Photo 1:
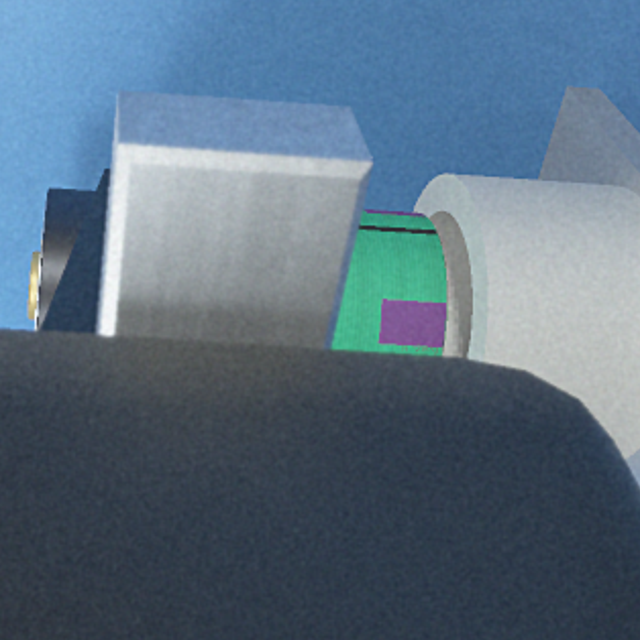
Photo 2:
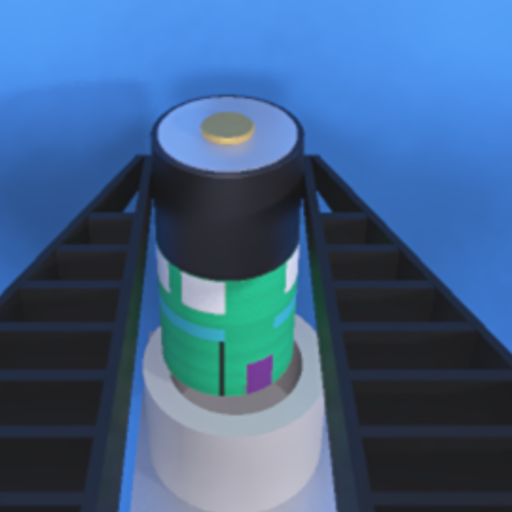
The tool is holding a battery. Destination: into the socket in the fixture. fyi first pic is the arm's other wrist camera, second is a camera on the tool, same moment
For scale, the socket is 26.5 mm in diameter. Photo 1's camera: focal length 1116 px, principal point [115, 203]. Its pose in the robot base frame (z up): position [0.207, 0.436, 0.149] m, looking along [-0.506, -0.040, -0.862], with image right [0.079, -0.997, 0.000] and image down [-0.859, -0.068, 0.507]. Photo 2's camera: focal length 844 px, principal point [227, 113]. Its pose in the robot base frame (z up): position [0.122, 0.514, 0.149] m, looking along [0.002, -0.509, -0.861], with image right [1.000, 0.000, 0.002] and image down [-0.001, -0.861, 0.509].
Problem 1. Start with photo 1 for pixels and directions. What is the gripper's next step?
Move the battery 2.6 mm to the near side. Then slide it straight in.
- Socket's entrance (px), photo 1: [435, 311]
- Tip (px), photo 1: [415, 310]
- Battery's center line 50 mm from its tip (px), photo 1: [39, 286]
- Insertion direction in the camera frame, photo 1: [1.00, 0.07, 0.04]
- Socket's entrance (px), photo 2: [235, 360]
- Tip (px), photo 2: [227, 345]
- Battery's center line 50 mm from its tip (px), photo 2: [227, 131]
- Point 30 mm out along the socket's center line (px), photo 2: [235, 240]
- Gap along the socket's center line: 1.8 mm
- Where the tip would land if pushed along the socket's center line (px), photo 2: [227, 352]
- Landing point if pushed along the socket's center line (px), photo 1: [429, 311]
